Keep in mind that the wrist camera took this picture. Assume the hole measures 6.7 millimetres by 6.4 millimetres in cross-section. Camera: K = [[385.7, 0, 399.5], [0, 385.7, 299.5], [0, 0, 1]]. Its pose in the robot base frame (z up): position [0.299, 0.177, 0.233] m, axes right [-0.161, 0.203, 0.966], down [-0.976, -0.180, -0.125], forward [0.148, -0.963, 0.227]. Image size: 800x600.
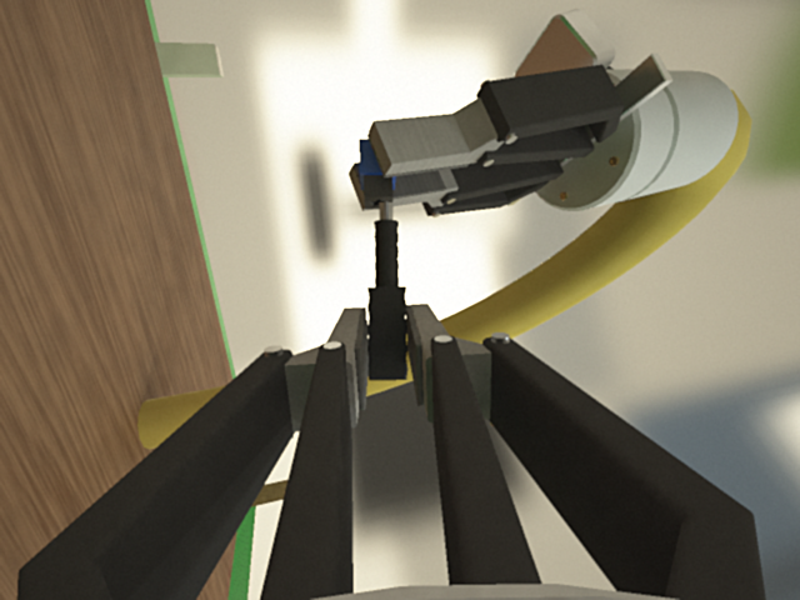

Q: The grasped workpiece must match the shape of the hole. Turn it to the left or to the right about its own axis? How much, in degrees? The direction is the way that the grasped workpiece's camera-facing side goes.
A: Hard to tell from this view: somewhere between 3° left and 39° right. A closer look or another angle would help.
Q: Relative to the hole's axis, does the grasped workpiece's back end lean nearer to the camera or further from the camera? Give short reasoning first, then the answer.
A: If it were straight, the grasped workpiece would be seen about 66° from end-on
It's seen about 70° from end-on
Its back end leans 70 - 66 = 4° further from the camera, so its tip points nearer to the camera
So: further
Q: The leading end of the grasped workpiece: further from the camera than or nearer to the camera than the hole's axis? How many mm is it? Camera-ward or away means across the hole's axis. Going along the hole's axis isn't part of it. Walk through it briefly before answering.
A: Tip at (386, 203), hole at (378, 203)
Gap along the axis ≈ 2.7 mm
Pushed straight in, it lands at (385, 196)
Its miss has a component of 6.3 px nearer to the camera
Scale that way ≈ 1.08 px/mm
Offset = 6.3 / 1.08 = 5.8 mm
So: 5.8 mm nearer
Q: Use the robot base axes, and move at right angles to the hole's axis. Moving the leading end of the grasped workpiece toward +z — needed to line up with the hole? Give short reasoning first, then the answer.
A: Move to the right ≈ -3.0 mm, along [-0.12, 0.17, 0.98]
Move further from the camera ≈ 5.9 mm, along [-0.02, -0.98, 0.17]
z: -3.0 × 0.98 + 5.9 × 0.17 = -1.9 mm
So: no
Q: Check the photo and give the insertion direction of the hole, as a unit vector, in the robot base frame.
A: [0.99, 0.00, 0.12]
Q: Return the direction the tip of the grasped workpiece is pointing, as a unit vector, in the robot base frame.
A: [0.99, 0.08, 0.13]
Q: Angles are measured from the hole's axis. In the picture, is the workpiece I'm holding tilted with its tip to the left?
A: No
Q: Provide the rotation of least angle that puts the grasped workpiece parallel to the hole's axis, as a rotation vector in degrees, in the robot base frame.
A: [1, 1, -5]
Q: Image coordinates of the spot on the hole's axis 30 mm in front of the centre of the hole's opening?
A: (381, 275)
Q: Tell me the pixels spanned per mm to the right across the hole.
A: 2.5
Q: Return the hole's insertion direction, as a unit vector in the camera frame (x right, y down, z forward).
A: [-0.04, -0.98, 0.17]
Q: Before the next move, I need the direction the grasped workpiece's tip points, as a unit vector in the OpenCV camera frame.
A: [-0.01, -0.99, 0.10]
